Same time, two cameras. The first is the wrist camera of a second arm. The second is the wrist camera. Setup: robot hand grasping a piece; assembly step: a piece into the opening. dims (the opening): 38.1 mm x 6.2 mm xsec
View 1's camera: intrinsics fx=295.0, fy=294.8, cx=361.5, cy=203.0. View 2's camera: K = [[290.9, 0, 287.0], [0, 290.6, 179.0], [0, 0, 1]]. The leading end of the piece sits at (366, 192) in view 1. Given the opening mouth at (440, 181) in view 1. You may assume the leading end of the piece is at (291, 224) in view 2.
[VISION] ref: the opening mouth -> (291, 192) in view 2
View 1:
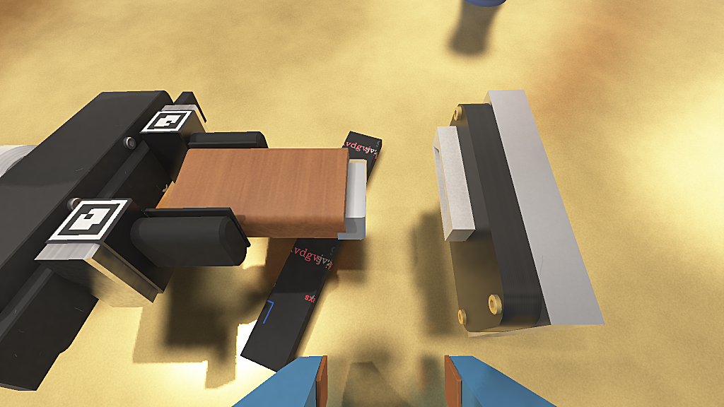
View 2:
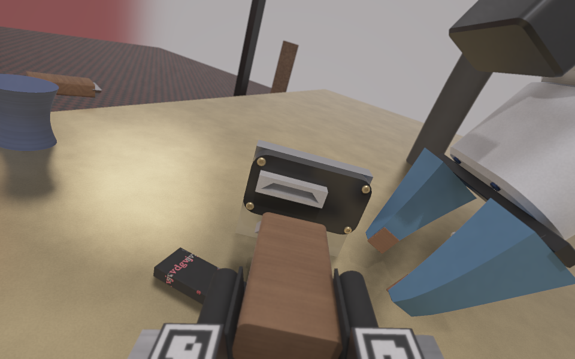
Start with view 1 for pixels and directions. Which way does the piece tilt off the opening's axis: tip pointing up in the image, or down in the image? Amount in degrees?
Down, 1°

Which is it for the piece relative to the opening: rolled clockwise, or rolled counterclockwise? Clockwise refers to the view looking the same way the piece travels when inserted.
Counterclockwise

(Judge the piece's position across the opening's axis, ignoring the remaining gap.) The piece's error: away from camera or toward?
Away from the camera.

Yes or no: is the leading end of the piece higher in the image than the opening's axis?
No

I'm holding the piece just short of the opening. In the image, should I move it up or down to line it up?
up

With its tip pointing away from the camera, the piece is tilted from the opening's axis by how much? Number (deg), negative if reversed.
-1

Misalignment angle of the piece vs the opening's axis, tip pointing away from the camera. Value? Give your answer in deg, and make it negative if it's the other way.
-1
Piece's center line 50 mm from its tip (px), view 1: (241, 192)
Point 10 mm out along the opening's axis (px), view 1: (414, 182)
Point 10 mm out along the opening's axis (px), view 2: (291, 199)
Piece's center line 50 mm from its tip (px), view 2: (288, 297)
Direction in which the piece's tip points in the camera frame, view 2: [0.04, -0.42, 0.91]
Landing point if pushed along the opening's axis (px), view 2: (291, 199)
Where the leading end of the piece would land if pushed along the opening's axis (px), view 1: (438, 191)
